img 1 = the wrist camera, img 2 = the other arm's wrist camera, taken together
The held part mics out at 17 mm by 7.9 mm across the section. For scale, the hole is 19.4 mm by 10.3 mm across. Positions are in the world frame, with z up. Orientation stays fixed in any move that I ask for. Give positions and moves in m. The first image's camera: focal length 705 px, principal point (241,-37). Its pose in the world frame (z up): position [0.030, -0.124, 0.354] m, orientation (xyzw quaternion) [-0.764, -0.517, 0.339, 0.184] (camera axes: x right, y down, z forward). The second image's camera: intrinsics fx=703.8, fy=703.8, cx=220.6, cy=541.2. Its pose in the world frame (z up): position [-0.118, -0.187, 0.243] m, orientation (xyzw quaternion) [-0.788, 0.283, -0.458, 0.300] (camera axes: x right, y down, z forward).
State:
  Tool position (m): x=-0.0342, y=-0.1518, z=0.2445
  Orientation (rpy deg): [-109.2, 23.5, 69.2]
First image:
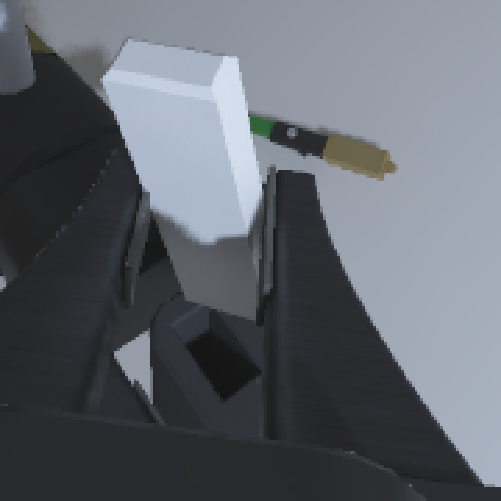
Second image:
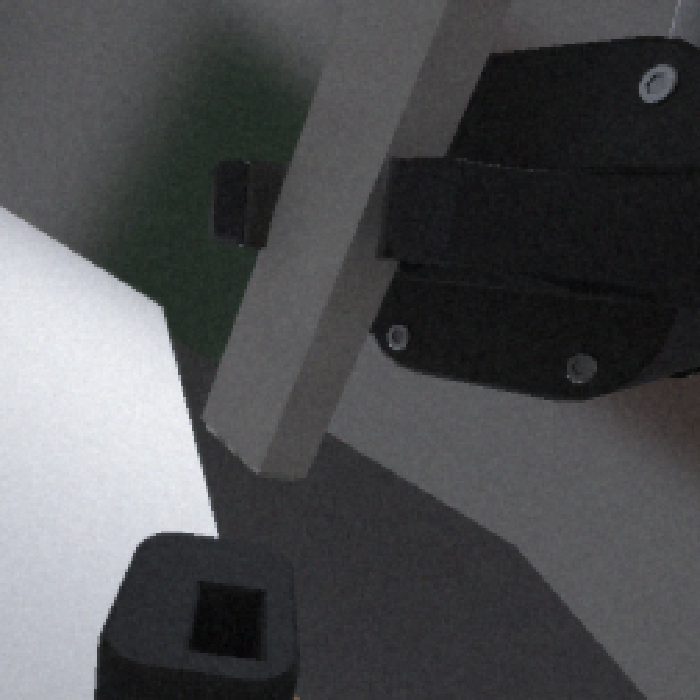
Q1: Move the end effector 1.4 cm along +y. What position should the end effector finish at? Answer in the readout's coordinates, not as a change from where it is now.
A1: x=-0.0342, y=-0.1378, z=0.2445
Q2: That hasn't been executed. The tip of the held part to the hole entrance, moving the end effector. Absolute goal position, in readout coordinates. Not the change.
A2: x=-0.0336, y=-0.1641, z=0.2231
